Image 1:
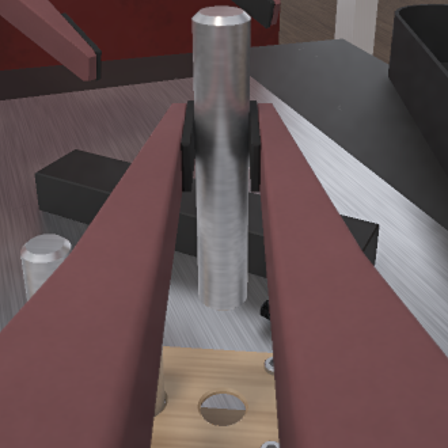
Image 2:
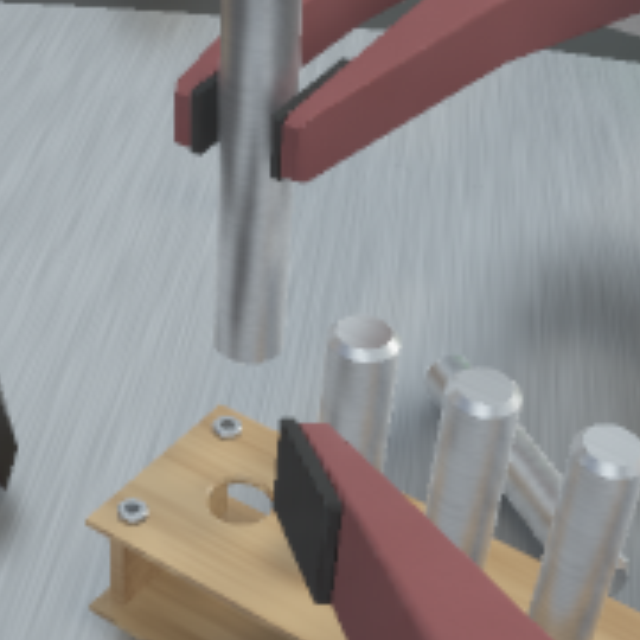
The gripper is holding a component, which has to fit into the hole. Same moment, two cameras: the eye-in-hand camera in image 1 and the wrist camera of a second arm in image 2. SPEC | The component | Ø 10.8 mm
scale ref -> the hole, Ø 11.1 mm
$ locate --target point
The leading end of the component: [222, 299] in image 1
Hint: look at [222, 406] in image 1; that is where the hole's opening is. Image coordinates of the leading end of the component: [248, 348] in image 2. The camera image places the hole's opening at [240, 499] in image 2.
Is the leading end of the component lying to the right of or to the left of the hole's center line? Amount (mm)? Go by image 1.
0.1 mm left
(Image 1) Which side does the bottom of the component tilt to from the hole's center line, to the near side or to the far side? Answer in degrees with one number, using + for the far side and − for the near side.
0
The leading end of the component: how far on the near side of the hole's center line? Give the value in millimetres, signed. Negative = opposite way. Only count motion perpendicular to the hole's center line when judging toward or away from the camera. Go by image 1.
0.0
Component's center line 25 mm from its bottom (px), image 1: [222, 200]
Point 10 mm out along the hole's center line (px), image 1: [223, 374]
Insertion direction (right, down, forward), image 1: [-0.01, 0.91, 0.41]
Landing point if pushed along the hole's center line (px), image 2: [240, 499]
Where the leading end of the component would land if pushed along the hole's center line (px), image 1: [222, 406]
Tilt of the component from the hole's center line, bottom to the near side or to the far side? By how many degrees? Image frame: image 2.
0°
